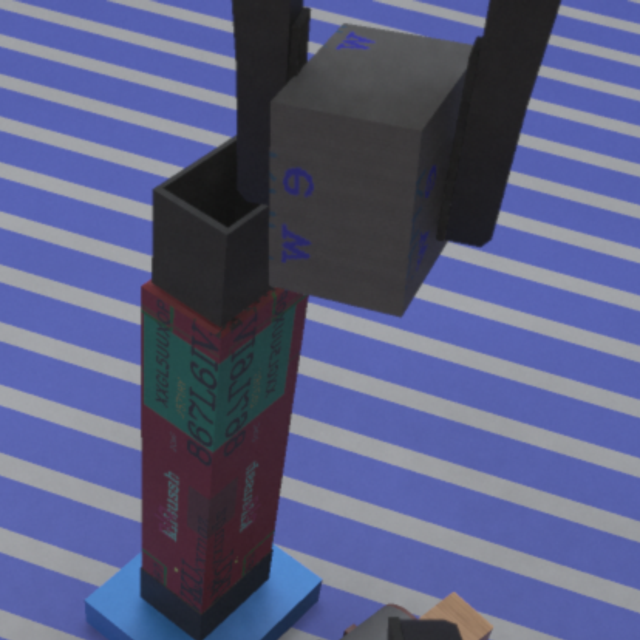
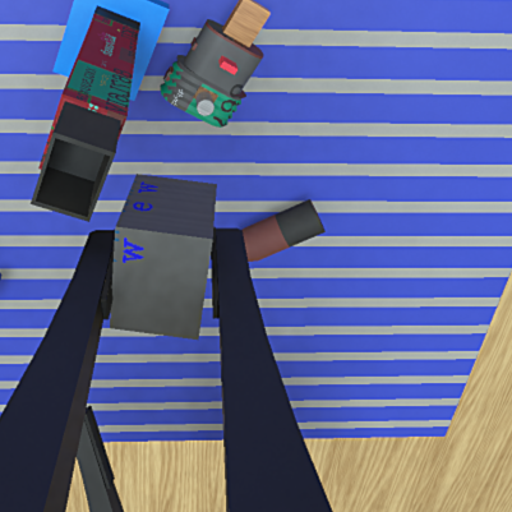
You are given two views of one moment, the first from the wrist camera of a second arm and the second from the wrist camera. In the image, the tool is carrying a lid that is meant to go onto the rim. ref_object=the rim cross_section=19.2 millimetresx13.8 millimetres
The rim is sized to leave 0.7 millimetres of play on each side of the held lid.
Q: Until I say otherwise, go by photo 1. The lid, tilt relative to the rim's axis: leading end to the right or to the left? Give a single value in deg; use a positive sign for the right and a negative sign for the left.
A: 5

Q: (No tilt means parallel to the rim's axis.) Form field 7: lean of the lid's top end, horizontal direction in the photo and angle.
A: Left, 5°

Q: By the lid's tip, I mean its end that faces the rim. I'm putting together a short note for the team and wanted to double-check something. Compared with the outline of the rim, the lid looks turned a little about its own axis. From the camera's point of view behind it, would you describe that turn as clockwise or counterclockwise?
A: Counterclockwise

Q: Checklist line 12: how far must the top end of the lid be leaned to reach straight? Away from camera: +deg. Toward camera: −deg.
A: -7°

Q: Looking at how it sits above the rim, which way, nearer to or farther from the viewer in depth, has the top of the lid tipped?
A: Away from the viewer

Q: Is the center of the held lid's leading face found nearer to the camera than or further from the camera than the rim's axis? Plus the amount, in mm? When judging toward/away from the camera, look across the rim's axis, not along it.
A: nearer, 15.5 mm

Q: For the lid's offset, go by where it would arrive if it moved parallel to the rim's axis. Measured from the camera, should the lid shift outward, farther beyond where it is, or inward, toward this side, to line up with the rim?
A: Outward

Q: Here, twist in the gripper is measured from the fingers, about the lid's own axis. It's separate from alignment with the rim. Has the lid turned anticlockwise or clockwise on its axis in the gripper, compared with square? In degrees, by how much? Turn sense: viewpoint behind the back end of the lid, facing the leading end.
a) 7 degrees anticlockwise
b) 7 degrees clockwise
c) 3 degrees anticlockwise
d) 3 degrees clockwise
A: b
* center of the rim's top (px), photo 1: [234, 180]
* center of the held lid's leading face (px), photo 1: [365, 256]
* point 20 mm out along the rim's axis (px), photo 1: [244, 50]
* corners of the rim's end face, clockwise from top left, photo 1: [152, 189], [242, 130], [315, 172], [227, 234]
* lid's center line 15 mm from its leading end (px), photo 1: [374, 150]
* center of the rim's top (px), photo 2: [72, 179]
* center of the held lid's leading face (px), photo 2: [172, 224]
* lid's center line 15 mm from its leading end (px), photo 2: [164, 259]
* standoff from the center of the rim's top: 2.2 mm
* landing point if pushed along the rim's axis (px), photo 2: [171, 219]
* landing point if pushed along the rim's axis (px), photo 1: [363, 269]
